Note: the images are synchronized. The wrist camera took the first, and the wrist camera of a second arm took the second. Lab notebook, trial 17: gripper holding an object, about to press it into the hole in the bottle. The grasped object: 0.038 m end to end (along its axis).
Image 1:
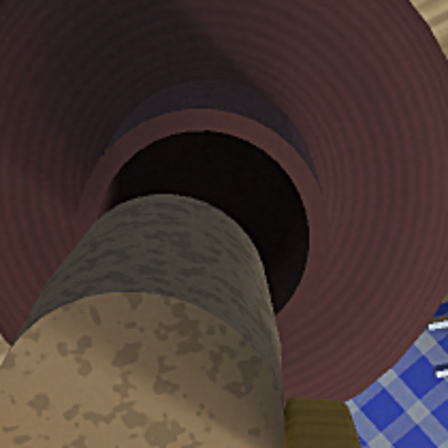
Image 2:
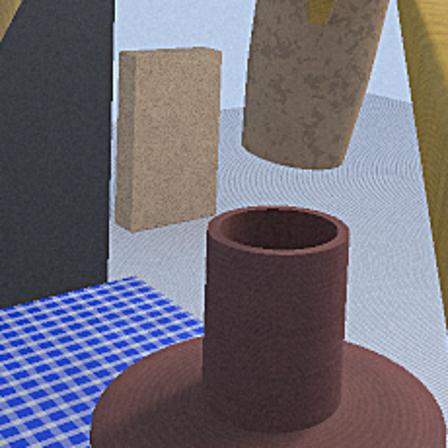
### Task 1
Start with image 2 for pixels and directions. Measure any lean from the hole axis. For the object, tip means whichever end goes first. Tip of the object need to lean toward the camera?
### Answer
Yes
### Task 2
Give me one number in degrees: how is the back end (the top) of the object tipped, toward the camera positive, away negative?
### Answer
+2.6°
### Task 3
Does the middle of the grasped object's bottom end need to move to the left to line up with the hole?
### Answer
Yes
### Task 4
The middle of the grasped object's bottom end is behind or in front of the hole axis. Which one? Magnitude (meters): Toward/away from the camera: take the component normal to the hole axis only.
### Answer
In front, 0.0037 m
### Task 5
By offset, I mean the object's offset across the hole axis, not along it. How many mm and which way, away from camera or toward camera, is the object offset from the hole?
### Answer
3.7 mm toward the camera.
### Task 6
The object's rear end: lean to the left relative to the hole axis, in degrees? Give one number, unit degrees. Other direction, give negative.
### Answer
-8.3
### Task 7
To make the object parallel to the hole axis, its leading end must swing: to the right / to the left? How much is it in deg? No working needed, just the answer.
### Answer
Right, 8.3°
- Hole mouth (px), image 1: (203, 239)
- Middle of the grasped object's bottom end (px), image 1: (168, 290)
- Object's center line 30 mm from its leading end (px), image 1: (144, 398)
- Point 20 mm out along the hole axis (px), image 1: (199, 271)
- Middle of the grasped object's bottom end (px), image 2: (292, 151)
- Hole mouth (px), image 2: (278, 228)
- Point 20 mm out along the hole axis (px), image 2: (282, 140)
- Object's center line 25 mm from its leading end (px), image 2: (314, 40)
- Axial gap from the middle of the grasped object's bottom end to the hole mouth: 0.0186 m
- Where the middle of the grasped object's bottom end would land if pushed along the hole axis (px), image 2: (288, 234)
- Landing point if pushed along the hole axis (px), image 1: (175, 258)
